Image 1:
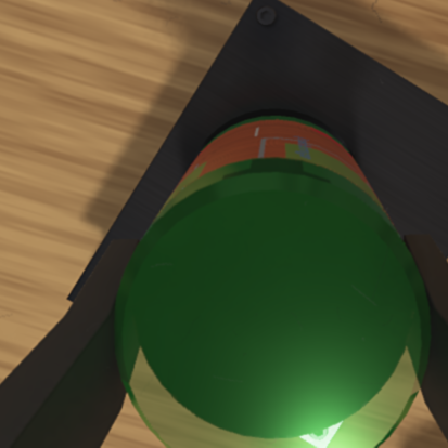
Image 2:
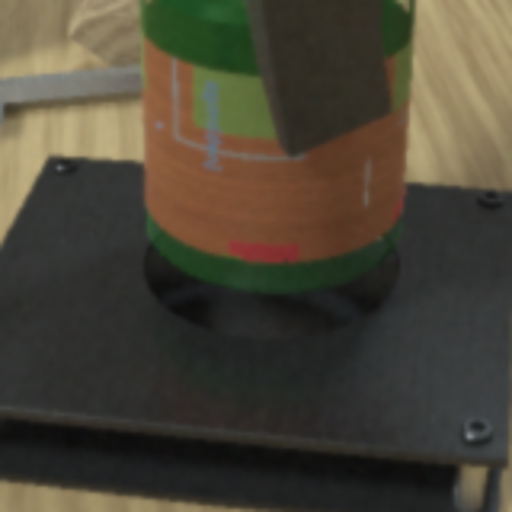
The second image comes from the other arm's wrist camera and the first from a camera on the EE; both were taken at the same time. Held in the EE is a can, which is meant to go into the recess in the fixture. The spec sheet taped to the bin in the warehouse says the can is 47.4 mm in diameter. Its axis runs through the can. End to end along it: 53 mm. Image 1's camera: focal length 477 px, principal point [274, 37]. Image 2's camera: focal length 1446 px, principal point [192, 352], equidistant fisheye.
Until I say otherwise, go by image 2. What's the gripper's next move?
It's lined up and straight, so slide it straight in.
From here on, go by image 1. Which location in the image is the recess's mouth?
[274, 197]
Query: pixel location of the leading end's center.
[274, 206]
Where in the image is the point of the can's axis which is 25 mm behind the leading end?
[273, 250]
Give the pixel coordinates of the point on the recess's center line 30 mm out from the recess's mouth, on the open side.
[275, 251]
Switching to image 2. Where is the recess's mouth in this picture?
[271, 261]
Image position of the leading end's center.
[273, 229]
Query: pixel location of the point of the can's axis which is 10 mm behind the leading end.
[274, 183]
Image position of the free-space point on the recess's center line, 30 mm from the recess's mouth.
[271, 122]
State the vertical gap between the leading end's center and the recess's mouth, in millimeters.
7.1
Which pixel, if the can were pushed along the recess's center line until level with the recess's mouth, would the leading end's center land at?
[273, 260]
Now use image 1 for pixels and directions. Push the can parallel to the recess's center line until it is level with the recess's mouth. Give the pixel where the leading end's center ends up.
[274, 196]
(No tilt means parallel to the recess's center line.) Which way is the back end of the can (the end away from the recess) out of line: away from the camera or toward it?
Toward it
